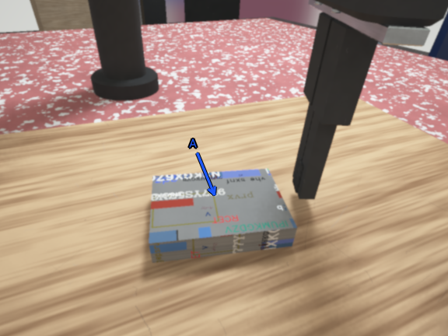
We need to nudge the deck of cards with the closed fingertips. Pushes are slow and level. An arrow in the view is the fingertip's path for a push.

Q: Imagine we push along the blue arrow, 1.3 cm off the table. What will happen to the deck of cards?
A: It slides along with almost no turn.
